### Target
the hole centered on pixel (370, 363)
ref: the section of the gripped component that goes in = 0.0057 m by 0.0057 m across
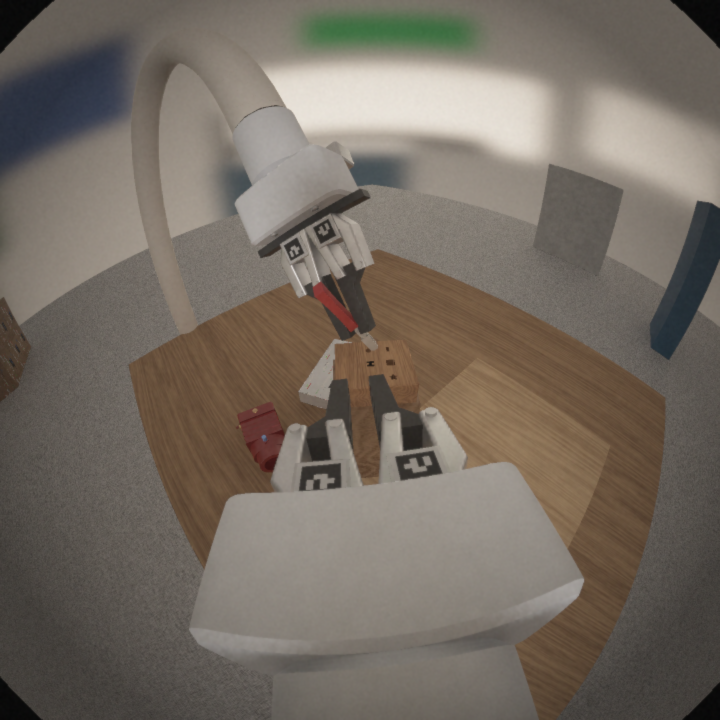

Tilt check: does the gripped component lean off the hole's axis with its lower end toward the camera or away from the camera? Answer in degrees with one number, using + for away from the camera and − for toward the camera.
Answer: 14
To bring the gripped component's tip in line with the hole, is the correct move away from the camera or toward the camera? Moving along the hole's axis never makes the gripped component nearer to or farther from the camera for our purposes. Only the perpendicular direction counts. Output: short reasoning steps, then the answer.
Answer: Lower end at (375, 348), hole at (370, 363)
Gap along the axis ≈ 19.6 mm
Pushed straight in, it lands at (375, 367)
Its miss has a component of 3.7 px toward the camera
Scale that way ≈ 0.88 px/mm
Offset = 3.7 / 0.88 = 4.2 mm
Answer: Away
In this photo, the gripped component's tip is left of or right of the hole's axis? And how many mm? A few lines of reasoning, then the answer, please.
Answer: Lower end at (375, 348), hole at (370, 363)
Gap along the axis ≈ 19.6 mm
Pushed straight in, it lands at (375, 367)
Its miss has a component of 5.0 px right
Scale that way ≈ 1.28 px/mm
Offset = 5.0 / 1.28 = 3.9 mm
Answer: Right, 3.9 mm
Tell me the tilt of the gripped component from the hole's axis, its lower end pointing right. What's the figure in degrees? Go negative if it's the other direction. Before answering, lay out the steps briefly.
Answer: Lower end at (375, 348)
50 mm back along its center line: (335, 306)
If it were straight, that would be at (376, 287)
The difference has a component of 40.8 px left
At about 1.6 px/mm, that's 40.8 / 1.6 = 25.5 mm
Its tail end leans asin(25.5 / 50) = 31° that way, so its lower end points right
Answer: 31
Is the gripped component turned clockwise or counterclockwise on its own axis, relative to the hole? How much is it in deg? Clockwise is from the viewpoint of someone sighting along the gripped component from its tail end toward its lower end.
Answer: Hard to tell from this view: probably between 2 deg counterclockwise and 50 deg counterclockwise. A closer look or another angle would help.
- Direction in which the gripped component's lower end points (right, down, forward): [0.53, 0.47, 0.70]
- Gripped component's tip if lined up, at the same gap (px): (370, 344)
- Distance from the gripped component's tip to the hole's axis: 5.7 mm
